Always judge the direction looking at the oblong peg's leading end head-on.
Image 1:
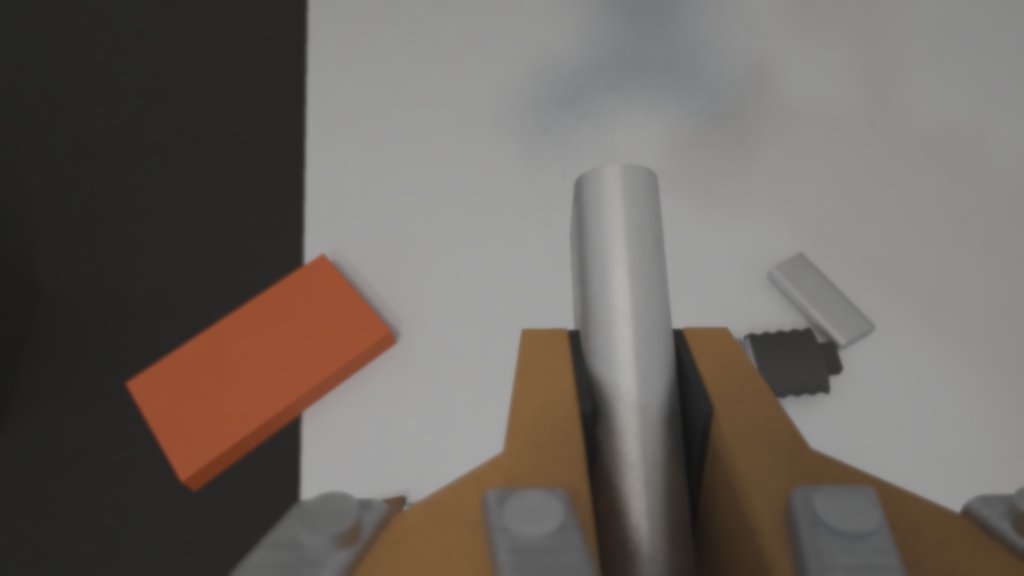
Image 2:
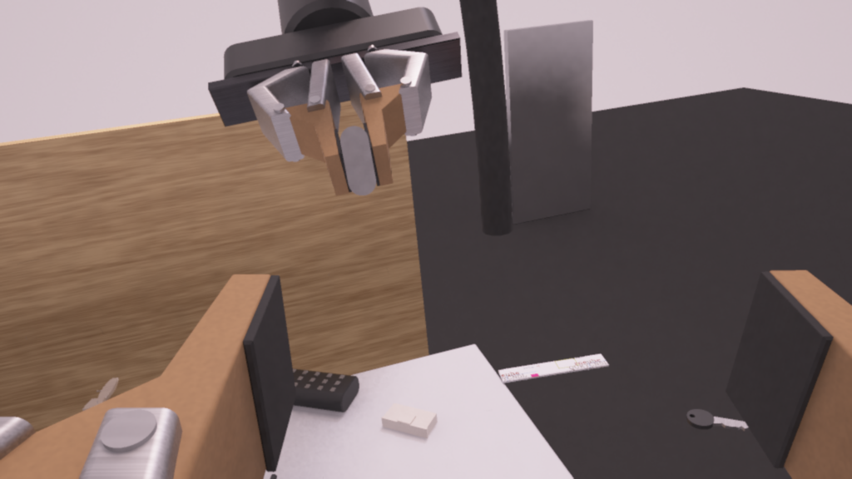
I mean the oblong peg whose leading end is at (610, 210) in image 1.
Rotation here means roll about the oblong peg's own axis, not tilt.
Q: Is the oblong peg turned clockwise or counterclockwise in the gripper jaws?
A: clockwise
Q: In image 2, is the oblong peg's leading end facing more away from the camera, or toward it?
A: toward
